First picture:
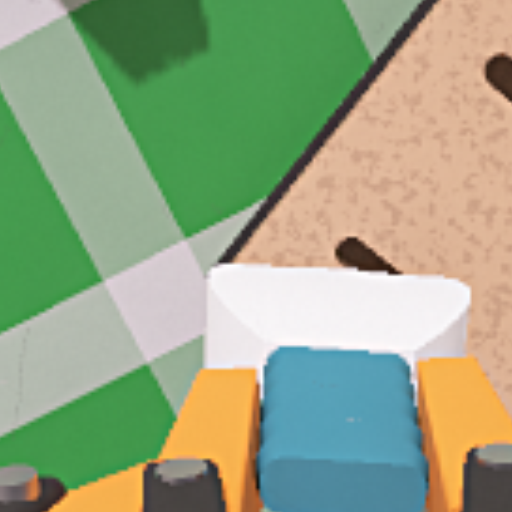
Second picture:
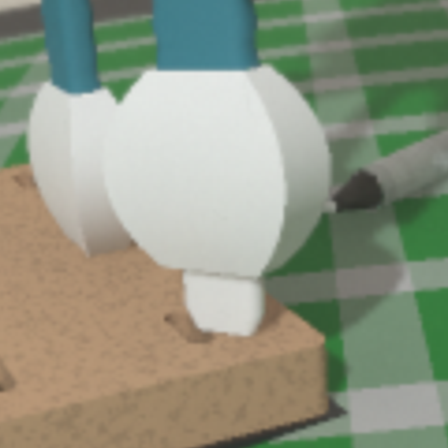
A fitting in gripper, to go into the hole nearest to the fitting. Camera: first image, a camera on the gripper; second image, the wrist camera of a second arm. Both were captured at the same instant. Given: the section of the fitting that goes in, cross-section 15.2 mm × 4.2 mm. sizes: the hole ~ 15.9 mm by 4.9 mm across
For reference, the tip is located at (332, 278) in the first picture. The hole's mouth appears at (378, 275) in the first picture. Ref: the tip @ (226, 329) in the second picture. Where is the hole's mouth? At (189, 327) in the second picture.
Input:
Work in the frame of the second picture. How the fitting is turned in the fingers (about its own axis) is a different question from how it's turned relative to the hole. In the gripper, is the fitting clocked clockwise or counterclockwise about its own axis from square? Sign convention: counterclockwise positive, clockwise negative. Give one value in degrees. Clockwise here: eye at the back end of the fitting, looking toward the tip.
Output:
-7
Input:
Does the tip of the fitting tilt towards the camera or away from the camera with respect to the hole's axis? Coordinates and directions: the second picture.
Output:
towards
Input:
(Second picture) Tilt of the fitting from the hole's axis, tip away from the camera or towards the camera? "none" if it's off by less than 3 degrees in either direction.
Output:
towards
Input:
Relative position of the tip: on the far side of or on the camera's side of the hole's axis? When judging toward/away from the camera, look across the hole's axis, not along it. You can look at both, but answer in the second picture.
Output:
camera's side
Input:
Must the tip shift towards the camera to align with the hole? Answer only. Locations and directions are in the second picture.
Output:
no
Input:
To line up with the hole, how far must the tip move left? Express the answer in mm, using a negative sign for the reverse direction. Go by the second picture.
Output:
6
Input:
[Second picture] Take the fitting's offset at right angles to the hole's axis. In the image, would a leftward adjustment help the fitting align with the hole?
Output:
Yes
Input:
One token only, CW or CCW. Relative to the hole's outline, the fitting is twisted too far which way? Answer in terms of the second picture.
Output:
CCW
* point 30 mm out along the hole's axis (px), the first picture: (381, 318)
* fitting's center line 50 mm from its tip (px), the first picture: (338, 390)
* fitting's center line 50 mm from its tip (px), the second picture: (205, 34)
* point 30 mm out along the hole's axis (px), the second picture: (173, 160)
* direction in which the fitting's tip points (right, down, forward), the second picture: [0.08, 0.89, 0.45]
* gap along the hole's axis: 0 mm
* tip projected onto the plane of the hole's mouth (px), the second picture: (226, 331)
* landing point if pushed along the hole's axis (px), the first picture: (333, 278)
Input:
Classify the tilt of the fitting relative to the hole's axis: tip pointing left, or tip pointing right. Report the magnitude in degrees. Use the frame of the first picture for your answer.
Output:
left, 2 degrees
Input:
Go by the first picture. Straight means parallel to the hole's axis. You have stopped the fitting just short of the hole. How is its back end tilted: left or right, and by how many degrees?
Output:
Right, 2°
